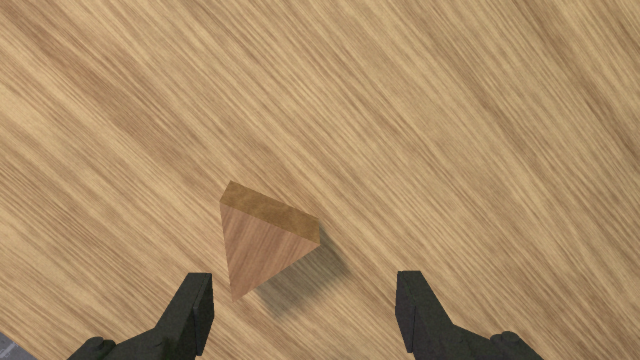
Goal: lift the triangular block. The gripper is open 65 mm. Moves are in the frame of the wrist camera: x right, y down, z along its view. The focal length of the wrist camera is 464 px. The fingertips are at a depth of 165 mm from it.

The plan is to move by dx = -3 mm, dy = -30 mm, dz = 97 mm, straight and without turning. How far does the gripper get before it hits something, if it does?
About 64 mm

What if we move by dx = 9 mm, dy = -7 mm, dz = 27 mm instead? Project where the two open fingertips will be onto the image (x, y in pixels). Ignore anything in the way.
(251, 260) and (407, 259)

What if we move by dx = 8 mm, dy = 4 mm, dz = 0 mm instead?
(236, 306) and (418, 304)

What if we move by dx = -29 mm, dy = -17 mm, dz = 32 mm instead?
(162, 236) and (315, 235)

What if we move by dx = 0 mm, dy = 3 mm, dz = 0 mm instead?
(213, 302) and (395, 300)

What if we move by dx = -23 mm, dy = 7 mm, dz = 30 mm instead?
(173, 293) and (328, 292)

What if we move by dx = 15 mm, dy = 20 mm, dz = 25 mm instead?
(265, 328) and (423, 326)
